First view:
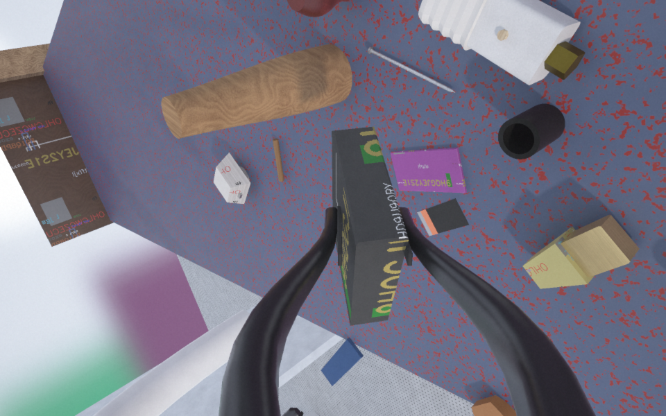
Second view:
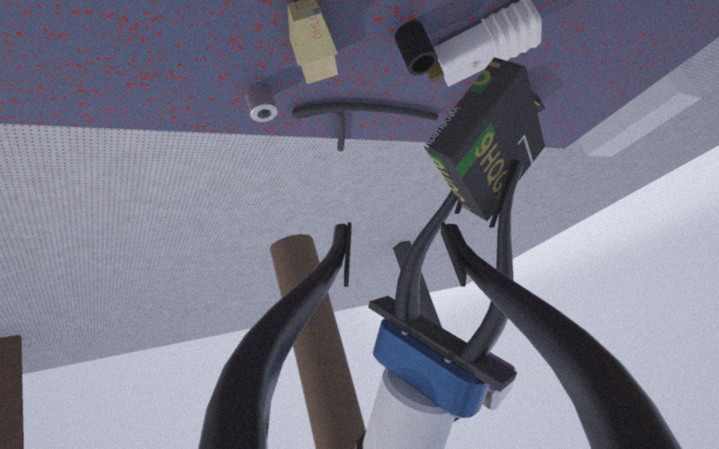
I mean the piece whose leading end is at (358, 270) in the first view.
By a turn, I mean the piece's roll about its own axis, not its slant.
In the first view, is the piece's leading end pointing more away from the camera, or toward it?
Away

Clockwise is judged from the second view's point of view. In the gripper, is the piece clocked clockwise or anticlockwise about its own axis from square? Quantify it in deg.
Clockwise, 9°

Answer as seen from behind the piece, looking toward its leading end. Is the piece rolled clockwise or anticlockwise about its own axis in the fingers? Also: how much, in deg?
Anticlockwise, 9°

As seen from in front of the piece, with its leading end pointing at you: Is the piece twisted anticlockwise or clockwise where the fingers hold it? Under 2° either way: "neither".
Clockwise

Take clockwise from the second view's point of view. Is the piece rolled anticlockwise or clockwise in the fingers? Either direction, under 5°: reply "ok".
Clockwise

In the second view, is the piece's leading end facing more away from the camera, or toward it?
Toward
